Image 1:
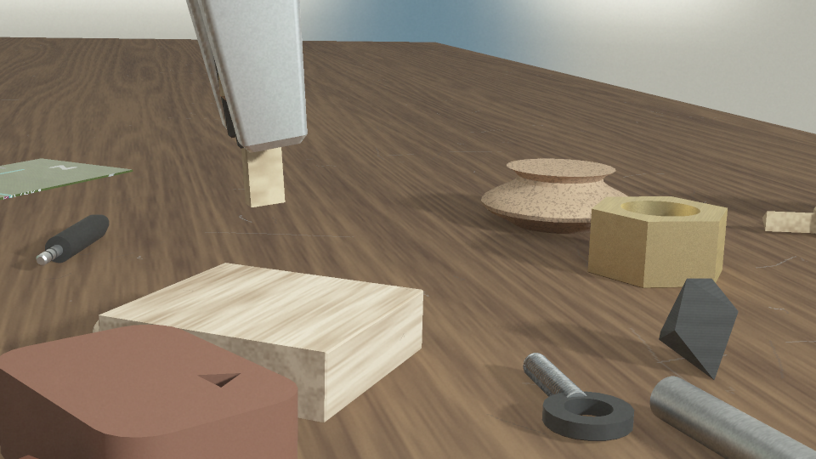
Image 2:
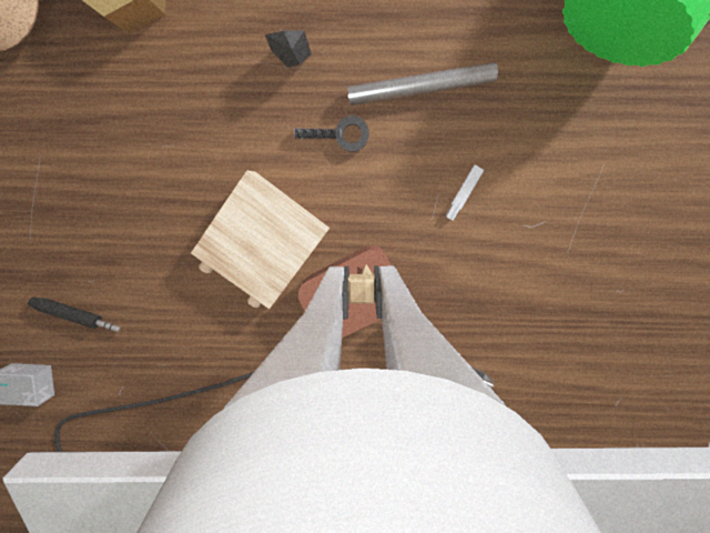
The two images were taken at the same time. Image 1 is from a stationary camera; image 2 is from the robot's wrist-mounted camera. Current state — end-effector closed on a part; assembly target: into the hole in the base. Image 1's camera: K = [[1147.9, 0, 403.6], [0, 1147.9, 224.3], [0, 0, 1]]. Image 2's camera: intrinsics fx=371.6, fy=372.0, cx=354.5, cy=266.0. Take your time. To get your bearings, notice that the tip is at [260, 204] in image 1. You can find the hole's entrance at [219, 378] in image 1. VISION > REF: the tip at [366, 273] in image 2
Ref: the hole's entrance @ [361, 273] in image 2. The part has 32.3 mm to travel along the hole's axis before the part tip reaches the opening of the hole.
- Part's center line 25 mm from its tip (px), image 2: [361, 290]
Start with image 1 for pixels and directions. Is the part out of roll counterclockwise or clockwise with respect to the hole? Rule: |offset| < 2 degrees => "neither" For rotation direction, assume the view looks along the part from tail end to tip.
Clockwise
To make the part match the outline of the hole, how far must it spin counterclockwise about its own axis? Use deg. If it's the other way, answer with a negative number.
+26
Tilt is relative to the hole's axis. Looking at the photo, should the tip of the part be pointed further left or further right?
It should be pointed further left.
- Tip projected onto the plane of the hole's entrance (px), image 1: [260, 380]
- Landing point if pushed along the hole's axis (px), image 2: [365, 260]
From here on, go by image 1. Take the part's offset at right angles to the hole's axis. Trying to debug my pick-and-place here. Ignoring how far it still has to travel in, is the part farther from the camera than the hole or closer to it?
Closer
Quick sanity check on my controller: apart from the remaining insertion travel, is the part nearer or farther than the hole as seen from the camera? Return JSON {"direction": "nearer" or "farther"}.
{"direction": "nearer"}
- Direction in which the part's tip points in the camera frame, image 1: [0.05, 0.99, 0.14]
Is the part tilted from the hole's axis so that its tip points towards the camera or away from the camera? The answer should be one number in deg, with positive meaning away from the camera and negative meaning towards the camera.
-5
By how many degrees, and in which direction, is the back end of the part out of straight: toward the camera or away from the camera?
5°, away from the camera
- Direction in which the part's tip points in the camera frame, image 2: [0.11, -0.25, 0.96]
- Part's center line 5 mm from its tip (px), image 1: [258, 175]
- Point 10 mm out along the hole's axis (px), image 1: [219, 325]
